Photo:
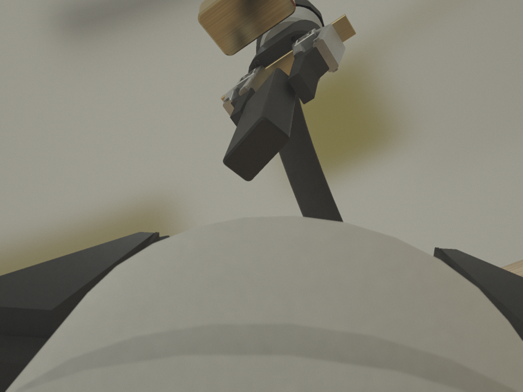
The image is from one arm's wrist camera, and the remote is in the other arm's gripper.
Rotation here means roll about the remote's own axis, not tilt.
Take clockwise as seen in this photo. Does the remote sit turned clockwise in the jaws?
no
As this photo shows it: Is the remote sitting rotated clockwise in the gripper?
no
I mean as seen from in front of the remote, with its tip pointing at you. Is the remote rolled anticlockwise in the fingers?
yes
